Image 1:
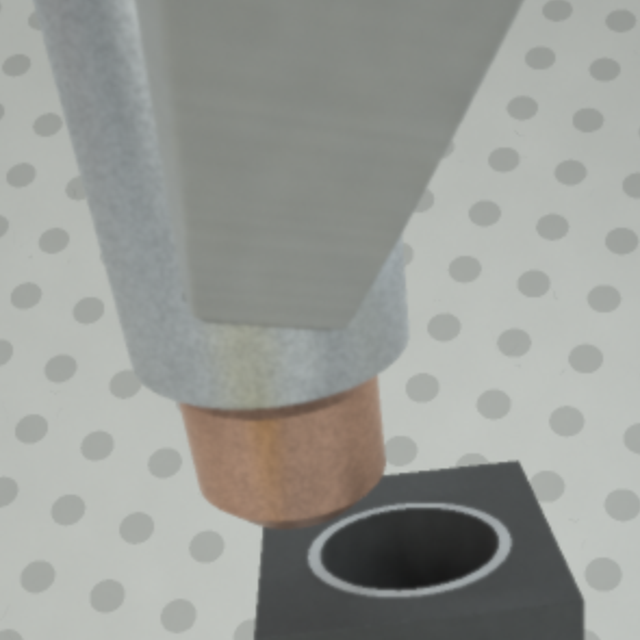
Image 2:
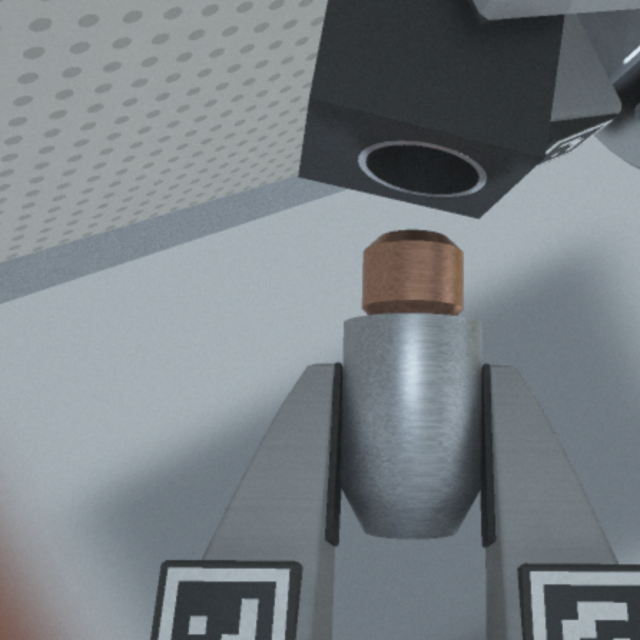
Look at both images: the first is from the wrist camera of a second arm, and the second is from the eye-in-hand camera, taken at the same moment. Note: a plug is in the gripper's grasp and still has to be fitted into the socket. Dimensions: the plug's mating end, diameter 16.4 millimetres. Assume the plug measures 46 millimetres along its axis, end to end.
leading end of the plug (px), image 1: (296, 492)
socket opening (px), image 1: (409, 546)
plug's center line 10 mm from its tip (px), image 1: (279, 388)
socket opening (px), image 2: (422, 171)
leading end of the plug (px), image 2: (413, 239)
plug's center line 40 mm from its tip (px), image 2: (410, 489)
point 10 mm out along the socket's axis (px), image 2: (411, 234)
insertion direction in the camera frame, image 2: [0.15, -0.98, 0.14]
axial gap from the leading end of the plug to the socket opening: 8 mm
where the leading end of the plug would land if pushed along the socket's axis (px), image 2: (420, 195)
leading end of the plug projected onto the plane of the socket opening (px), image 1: (308, 567)
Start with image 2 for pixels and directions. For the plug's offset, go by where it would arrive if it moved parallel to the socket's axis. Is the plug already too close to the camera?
No
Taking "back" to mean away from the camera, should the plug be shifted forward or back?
forward
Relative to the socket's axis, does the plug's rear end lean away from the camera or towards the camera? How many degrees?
away, 1°
